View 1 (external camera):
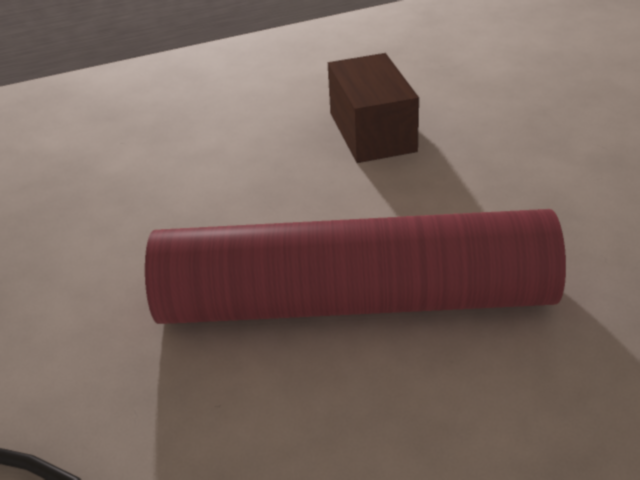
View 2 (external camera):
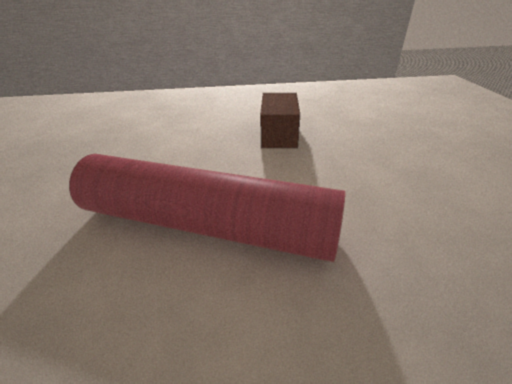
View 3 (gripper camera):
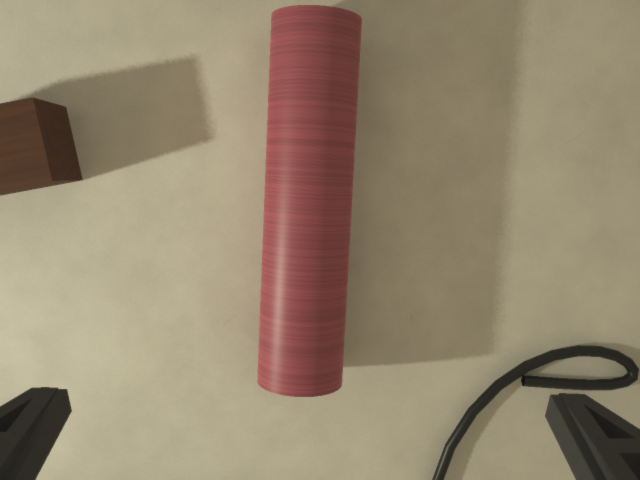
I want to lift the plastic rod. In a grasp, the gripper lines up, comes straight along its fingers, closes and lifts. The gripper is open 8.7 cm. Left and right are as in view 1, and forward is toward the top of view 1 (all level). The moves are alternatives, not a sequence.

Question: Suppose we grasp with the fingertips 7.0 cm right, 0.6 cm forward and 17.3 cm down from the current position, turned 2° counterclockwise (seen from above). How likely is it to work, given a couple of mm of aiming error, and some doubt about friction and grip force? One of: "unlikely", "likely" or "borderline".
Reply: likely

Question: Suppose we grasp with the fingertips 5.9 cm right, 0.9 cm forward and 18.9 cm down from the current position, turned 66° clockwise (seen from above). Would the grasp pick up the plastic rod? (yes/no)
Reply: no

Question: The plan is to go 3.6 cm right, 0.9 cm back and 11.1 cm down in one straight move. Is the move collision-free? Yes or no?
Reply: Yes

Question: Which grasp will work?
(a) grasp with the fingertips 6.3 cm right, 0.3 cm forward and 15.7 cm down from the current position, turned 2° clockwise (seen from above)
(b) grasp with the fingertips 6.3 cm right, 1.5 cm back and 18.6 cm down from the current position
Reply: (b)

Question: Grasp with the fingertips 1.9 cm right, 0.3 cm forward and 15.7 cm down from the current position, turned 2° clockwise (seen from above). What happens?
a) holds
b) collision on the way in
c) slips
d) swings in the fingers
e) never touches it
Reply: c

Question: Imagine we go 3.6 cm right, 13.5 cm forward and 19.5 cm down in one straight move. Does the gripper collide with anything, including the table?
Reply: Yes
